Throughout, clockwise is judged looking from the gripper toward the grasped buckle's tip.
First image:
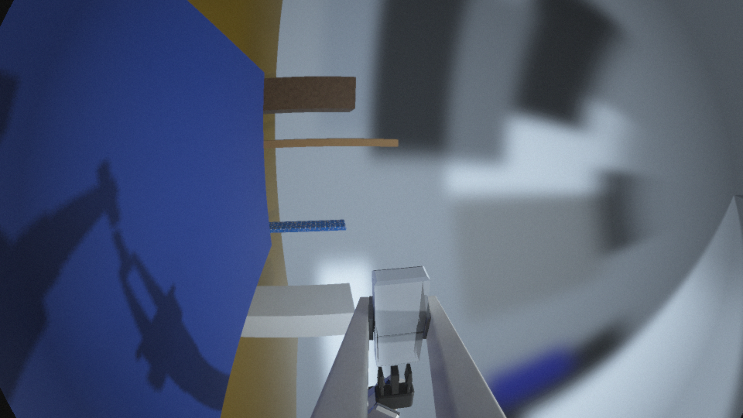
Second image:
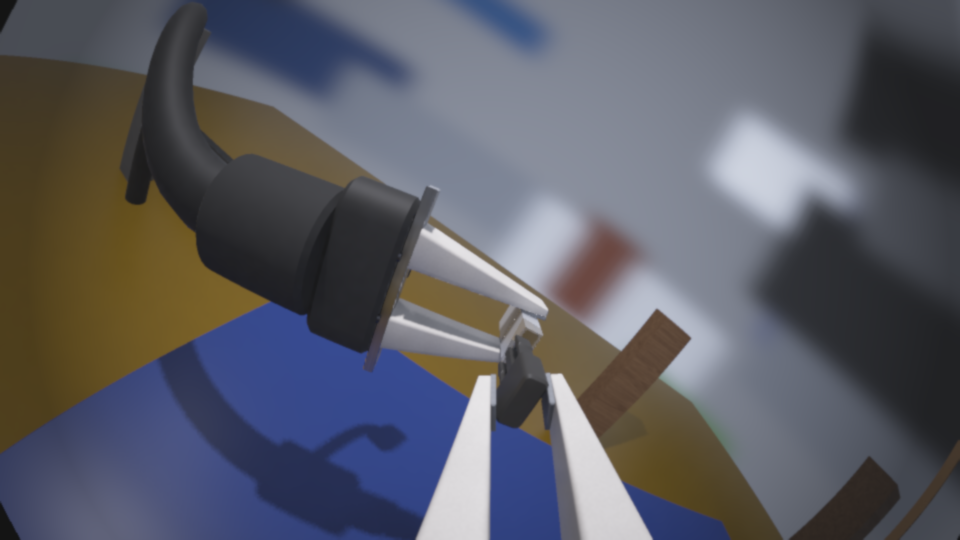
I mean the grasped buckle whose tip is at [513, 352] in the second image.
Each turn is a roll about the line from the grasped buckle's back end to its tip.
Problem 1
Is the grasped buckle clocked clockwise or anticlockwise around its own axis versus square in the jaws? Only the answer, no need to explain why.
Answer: Clockwise
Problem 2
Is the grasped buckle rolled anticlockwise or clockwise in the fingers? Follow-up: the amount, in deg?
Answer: 29 degrees clockwise
